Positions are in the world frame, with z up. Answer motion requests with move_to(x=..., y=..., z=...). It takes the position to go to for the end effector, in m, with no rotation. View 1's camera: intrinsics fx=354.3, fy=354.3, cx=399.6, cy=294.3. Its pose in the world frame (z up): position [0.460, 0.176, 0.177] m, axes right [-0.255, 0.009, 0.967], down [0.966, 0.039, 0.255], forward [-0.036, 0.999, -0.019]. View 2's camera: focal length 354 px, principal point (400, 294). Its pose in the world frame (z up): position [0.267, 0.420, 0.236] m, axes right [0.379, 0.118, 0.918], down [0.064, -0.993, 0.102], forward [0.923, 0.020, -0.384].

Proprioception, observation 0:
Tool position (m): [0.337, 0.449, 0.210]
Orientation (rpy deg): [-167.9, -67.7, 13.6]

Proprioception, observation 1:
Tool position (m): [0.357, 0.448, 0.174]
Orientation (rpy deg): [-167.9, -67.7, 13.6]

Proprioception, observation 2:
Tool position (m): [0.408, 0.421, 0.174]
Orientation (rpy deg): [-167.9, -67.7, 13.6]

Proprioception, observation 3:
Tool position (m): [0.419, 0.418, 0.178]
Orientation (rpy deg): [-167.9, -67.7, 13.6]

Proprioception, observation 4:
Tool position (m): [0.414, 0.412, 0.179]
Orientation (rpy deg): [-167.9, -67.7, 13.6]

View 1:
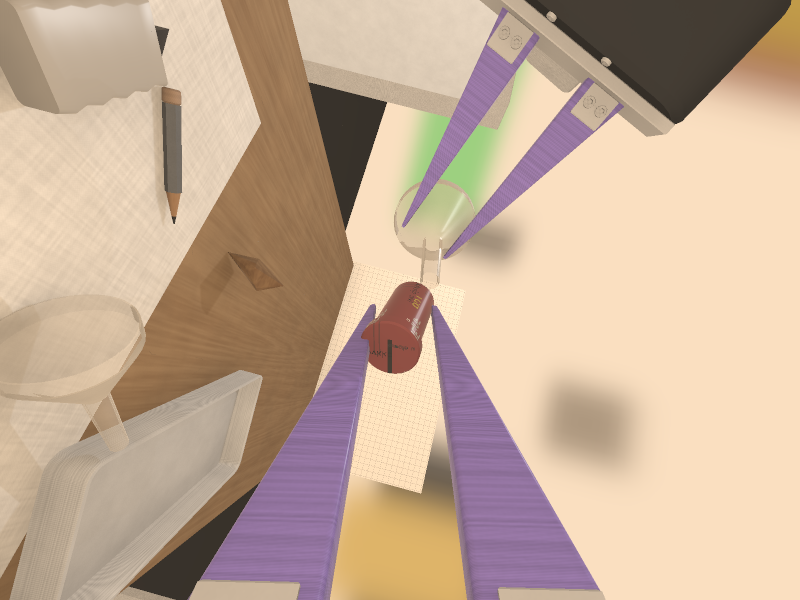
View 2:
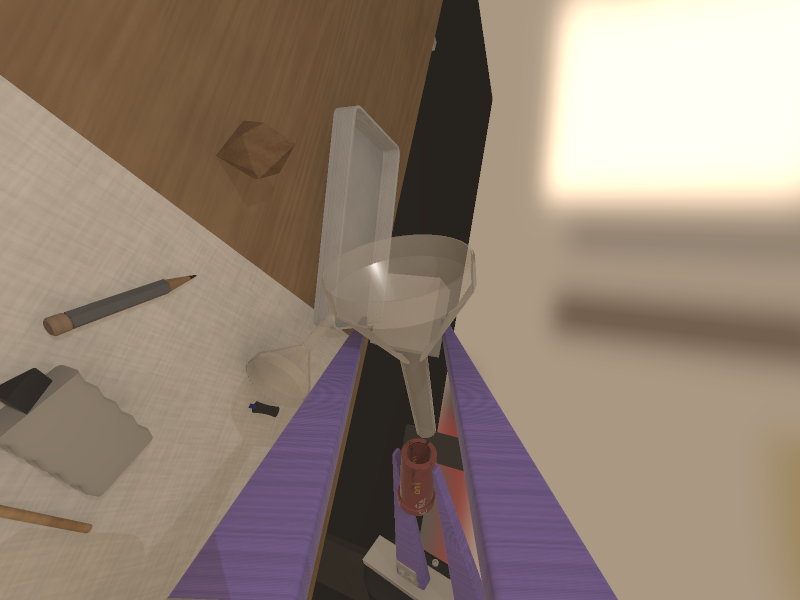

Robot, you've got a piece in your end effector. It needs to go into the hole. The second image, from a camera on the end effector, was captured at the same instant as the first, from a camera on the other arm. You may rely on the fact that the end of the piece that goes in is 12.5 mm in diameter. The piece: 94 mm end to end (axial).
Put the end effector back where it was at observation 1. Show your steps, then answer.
Now at [0.414, 0.412, 0.179]
Move by [-0.057, 0.036, -0.005]
x: 0.414 - 0.057 = 0.357
y: 0.412 + 0.036 = 0.448
z: 0.179 - 0.005 = 0.174
Final answer: move_to(x=0.357, y=0.448, z=0.174)
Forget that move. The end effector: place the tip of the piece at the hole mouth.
move_to(x=0.427, y=0.394, z=0.173)
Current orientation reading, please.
[-167.9, -67.7, 13.6]
